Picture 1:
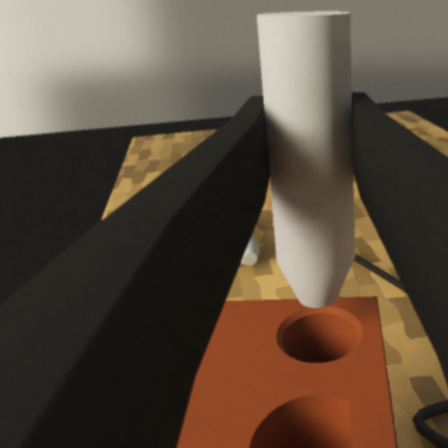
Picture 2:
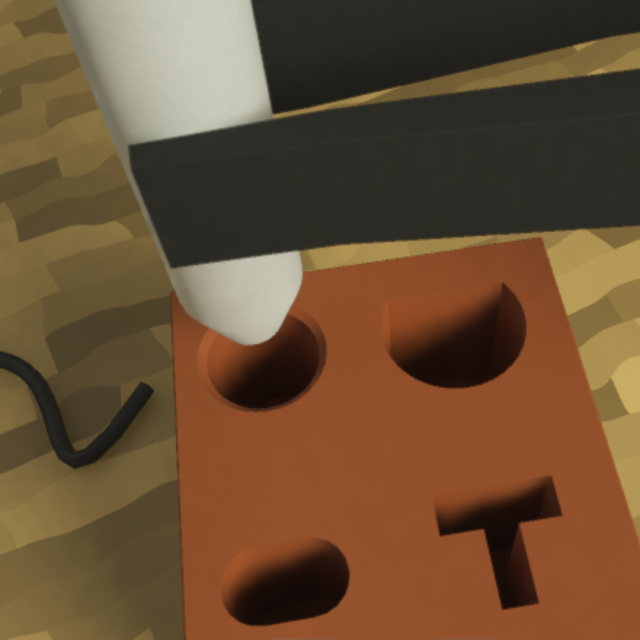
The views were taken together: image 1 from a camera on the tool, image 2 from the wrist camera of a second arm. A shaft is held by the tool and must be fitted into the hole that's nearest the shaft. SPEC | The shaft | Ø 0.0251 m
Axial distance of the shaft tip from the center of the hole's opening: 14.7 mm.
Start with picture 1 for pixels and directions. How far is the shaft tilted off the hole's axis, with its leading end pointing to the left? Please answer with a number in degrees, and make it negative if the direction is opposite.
0
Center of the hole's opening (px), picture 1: [319, 332]
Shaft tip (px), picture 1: [318, 295]
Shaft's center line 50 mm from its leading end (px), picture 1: [310, 152]
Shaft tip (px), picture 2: [251, 318]
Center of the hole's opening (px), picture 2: [262, 354]
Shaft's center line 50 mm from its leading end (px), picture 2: [201, 150]
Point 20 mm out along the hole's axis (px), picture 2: [247, 304]
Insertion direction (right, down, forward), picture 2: [0.03, 0.52, 0.86]
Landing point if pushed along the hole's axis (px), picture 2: [262, 353]
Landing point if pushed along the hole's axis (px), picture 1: [319, 332]
